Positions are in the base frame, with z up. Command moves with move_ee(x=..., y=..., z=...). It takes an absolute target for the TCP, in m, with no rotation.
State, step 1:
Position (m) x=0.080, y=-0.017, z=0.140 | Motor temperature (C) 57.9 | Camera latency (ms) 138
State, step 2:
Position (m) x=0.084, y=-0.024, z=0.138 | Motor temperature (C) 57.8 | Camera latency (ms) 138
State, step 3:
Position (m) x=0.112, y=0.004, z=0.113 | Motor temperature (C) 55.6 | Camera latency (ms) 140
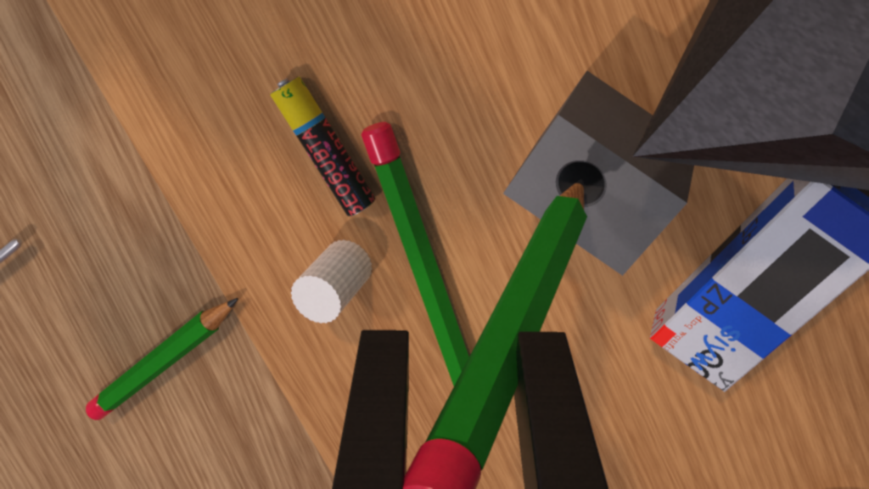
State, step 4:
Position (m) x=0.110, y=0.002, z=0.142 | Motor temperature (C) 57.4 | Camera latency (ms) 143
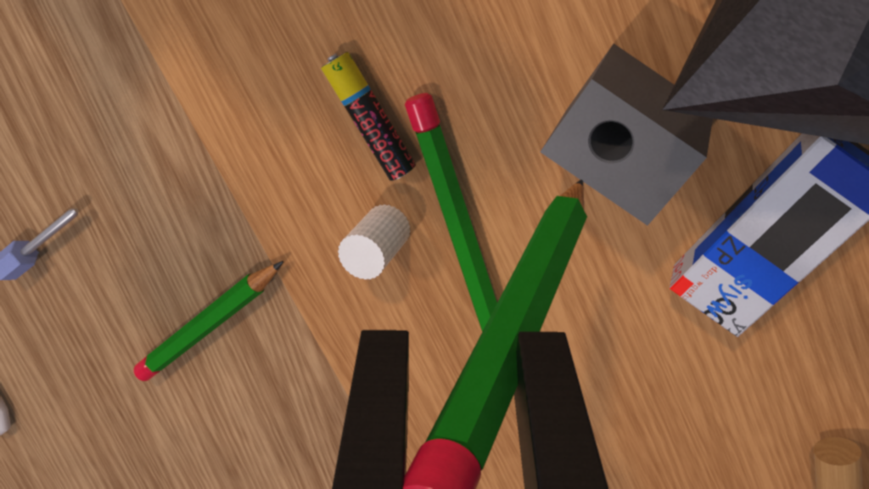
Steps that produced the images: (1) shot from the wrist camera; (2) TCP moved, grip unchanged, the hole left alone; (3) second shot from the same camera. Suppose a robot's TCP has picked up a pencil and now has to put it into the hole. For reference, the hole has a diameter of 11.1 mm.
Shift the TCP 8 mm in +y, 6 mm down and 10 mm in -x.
move_ee(x=0.100, y=0.010, z=0.136)
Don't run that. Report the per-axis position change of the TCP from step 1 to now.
x=0.030, y=0.019, z=0.002
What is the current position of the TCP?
x=0.110, y=0.002, z=0.142
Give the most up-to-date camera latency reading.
143 ms
